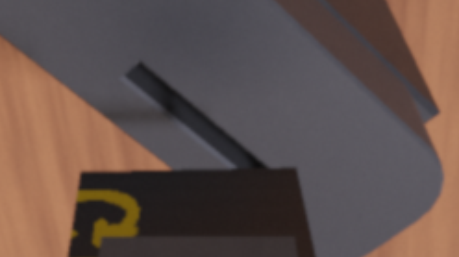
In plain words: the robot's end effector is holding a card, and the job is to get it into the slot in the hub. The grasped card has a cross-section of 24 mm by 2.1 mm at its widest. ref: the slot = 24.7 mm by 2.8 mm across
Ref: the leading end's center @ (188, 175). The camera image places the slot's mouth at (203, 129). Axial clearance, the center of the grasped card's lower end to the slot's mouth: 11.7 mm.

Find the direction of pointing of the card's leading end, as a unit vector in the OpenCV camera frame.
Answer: [-0.03, -0.49, 0.87]

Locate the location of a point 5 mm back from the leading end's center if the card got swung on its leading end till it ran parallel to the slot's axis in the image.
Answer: (188, 205)

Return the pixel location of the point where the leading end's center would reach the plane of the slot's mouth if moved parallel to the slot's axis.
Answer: (188, 116)

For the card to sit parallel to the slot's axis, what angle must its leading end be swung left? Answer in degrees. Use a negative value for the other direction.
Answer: -1

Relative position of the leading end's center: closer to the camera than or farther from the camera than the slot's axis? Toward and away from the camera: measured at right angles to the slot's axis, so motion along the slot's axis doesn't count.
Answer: Closer

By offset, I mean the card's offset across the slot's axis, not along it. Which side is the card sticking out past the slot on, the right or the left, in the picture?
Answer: left

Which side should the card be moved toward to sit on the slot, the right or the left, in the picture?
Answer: right

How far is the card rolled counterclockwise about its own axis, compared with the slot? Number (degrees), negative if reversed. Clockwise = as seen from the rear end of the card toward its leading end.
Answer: 45

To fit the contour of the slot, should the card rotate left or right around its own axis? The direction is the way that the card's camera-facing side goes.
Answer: Right
